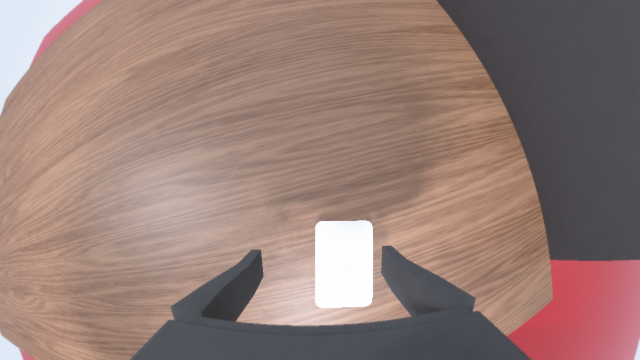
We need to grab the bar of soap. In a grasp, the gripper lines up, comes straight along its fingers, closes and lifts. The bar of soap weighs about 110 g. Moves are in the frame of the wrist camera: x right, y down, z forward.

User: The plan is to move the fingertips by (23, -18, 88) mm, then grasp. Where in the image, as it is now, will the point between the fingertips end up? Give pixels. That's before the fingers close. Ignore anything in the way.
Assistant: (343, 218)

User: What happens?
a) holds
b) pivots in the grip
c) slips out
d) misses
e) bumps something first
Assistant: a
